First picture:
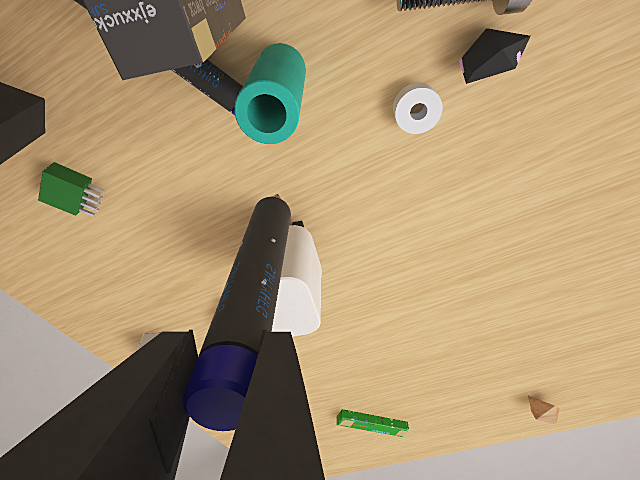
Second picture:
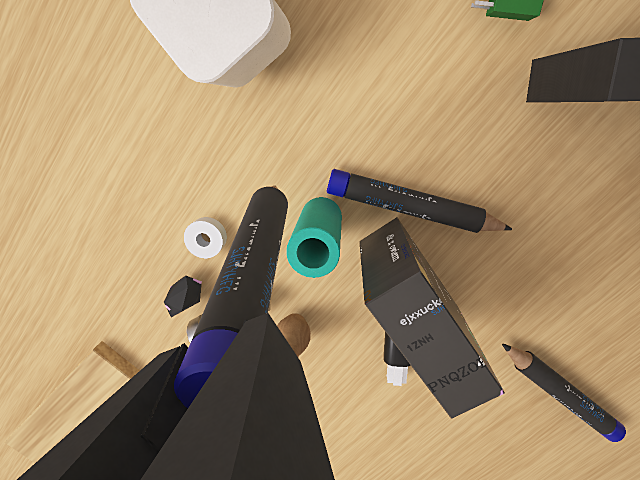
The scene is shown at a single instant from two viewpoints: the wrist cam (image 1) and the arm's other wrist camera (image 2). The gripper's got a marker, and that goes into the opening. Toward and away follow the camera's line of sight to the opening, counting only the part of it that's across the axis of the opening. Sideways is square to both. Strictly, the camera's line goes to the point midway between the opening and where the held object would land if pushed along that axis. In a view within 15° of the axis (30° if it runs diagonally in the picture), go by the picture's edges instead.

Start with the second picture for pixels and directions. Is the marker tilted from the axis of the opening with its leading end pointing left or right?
Left
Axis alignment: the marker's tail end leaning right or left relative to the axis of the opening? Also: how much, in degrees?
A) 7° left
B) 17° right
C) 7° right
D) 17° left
C
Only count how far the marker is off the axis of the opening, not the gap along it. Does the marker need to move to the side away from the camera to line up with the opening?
Yes
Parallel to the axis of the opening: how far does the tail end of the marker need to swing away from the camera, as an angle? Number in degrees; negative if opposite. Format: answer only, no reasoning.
-7
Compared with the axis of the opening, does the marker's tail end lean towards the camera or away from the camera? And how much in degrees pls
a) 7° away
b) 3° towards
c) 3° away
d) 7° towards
a
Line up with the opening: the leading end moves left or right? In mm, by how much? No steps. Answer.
26 mm right
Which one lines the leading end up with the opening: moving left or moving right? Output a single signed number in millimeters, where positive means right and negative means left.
26
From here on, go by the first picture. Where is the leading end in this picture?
(277, 195)
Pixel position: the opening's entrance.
(266, 114)
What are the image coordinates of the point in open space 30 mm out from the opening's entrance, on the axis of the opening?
(254, 150)
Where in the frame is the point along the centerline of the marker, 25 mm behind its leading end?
(270, 222)
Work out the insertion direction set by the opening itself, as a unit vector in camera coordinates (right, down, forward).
[0.01, -0.62, 0.78]
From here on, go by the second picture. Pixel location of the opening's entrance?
(312, 253)
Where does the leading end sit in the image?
(274, 186)
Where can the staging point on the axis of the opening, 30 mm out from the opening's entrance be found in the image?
(305, 283)
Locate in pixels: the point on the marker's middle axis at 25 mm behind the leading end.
(267, 212)
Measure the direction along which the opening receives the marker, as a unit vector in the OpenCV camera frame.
[0.06, -0.33, 0.94]
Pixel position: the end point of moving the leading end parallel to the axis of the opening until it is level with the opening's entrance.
(275, 185)
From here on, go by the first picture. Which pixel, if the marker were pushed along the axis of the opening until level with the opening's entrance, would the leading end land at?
(277, 193)
